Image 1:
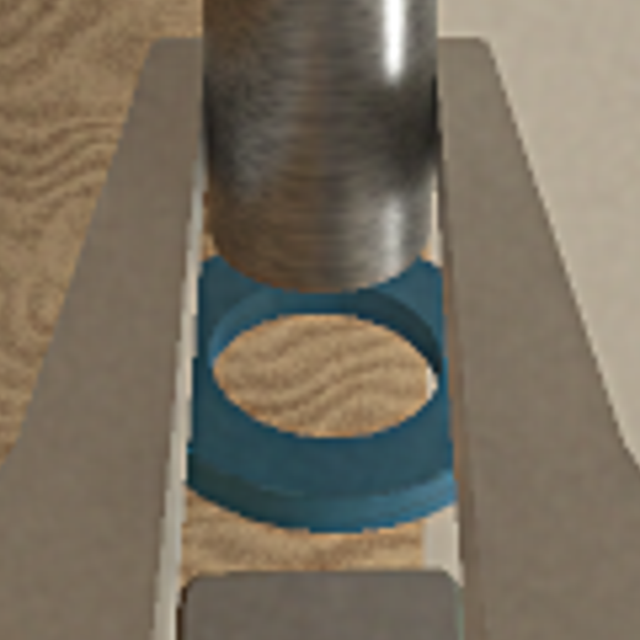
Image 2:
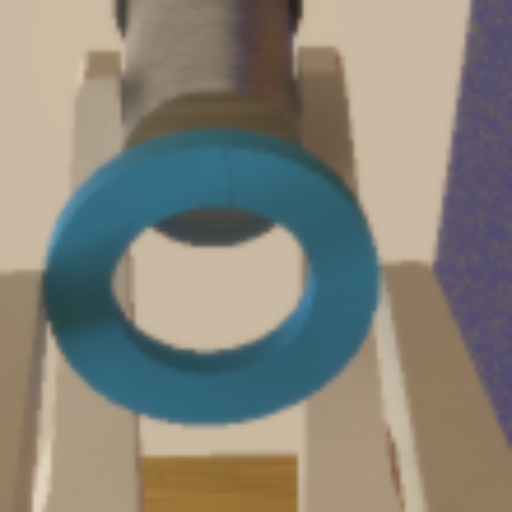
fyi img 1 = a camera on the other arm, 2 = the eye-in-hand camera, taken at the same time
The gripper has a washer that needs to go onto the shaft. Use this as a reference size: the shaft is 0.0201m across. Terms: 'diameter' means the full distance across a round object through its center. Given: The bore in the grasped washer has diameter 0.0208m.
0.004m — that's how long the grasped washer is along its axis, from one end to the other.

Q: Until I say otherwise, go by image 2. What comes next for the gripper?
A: Swing the washer's rear end 3° left, pivoting on its leading end. Move the washer 0.6 mm right and 5.7 mm towards the camera. Then push it straight on.
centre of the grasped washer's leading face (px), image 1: (326, 354)
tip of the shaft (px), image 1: (319, 221)
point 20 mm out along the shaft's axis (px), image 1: (319, 397)
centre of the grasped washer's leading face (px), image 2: (210, 269)
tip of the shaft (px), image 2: (213, 170)
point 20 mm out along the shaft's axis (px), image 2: (216, 280)
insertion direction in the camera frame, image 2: [0.00, -0.48, 0.88]
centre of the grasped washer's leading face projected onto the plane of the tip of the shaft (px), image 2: (209, 214)
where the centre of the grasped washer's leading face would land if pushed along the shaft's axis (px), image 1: (326, 261)
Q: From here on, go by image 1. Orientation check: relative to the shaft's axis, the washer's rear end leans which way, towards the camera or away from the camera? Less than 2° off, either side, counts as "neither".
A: neither
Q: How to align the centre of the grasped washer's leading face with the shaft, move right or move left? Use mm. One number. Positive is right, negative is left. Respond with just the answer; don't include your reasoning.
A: -0.6
